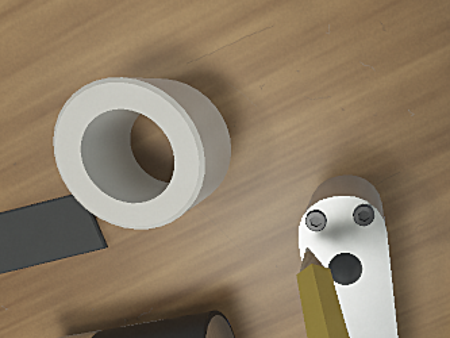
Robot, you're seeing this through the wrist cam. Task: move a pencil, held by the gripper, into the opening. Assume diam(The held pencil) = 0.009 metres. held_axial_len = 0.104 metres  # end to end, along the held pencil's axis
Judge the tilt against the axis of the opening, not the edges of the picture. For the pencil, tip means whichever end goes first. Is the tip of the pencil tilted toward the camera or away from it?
toward
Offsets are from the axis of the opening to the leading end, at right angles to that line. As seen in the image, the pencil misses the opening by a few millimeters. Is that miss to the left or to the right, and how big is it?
To the left, 11 mm
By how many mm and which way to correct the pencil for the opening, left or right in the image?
11 mm right
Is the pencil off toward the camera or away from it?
toward
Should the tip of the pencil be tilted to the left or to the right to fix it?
The tip should be tilted to the right.
